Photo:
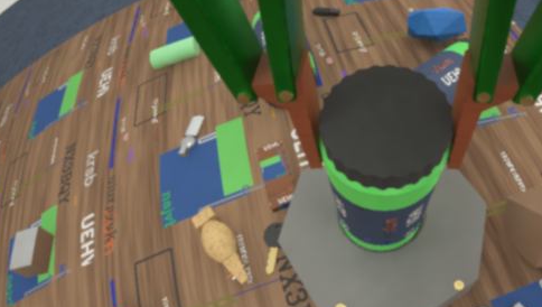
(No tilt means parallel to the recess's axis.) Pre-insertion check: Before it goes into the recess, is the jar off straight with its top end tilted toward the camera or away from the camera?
Its top end is tilted 9° toward the camera.
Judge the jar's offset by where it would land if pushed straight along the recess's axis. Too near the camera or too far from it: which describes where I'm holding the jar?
Too near the camera.
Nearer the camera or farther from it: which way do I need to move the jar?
Farther from it.
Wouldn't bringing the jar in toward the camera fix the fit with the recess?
No
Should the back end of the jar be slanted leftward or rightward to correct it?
It should be slanted leftward.
